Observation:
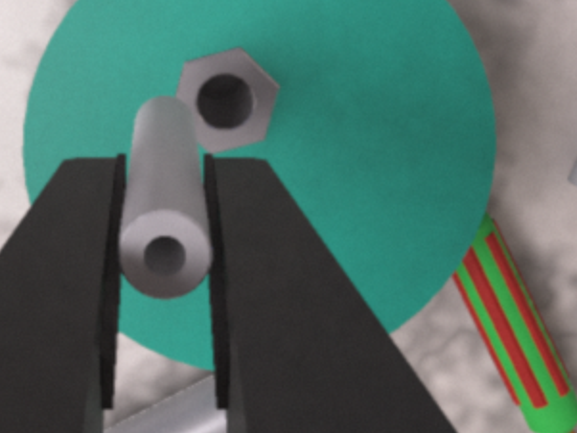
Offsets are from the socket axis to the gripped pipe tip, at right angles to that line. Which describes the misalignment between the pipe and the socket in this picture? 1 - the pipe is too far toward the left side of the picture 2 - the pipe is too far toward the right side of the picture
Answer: 1
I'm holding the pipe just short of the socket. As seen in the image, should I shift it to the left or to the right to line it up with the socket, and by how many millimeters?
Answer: To the right, 10 mm
